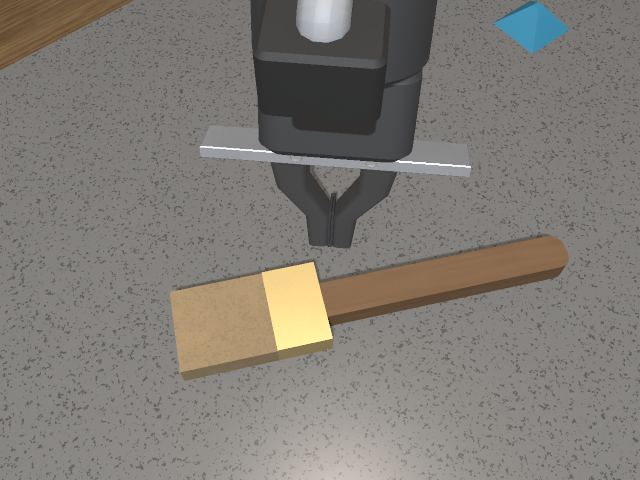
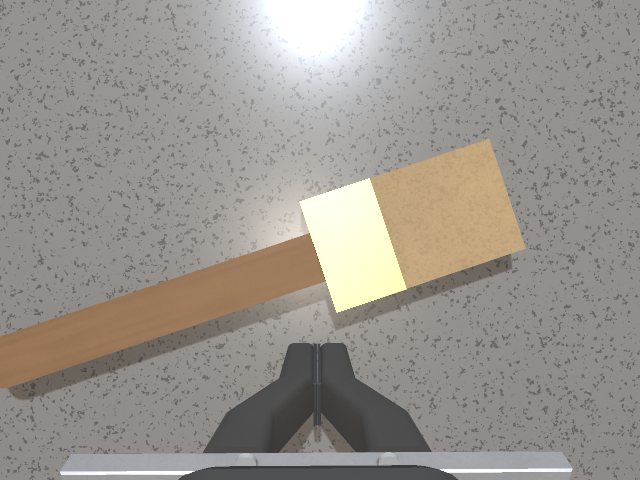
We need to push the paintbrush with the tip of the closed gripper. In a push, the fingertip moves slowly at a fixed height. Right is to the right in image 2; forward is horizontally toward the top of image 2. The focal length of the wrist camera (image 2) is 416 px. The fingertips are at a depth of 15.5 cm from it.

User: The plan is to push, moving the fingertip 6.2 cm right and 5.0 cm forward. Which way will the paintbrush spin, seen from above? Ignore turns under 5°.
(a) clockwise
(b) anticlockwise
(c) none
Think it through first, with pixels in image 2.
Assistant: The push goes from (317, 362) to (484, 229).
In image 2, it goes mostly right.
The center of mass is at (297, 263).
The push's line passes below the center of mass.
Pushing right, below the center of mass, turns it counterclockwise.
Answer: b

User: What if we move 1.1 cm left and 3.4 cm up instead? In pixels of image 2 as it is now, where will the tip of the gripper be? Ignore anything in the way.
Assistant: (280, 397)

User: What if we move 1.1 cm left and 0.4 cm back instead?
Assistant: (286, 374)

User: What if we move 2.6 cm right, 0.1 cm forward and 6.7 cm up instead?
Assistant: (440, 449)
